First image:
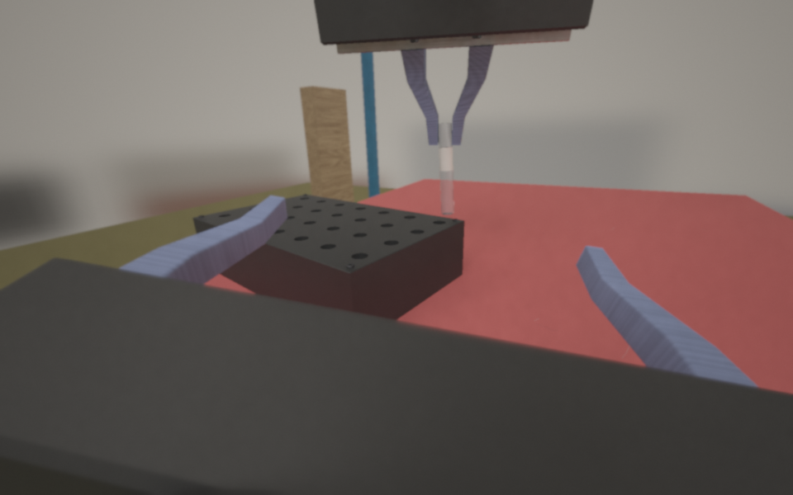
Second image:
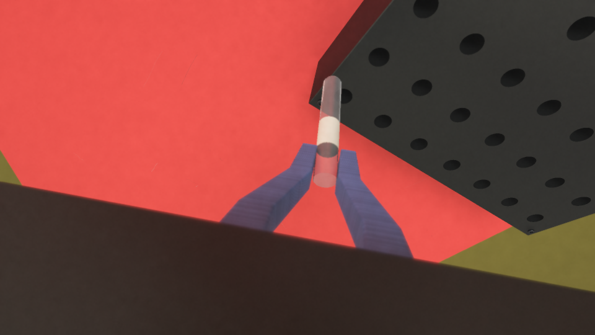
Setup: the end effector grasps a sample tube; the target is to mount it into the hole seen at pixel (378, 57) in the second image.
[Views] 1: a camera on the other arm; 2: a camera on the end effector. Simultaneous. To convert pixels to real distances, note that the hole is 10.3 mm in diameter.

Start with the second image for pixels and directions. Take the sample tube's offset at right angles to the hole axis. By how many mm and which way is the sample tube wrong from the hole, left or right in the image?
22.2 mm left
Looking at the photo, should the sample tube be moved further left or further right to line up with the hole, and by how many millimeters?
Further right, 22.2 mm
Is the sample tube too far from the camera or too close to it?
Too far from the camera, by 8.3 mm.
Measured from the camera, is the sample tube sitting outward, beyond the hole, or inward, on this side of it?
Outward
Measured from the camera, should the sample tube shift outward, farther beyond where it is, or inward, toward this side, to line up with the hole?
Inward
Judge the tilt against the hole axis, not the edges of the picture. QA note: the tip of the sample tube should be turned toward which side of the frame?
Right
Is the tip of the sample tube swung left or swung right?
It's swung left.
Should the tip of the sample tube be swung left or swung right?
It should be swung right.
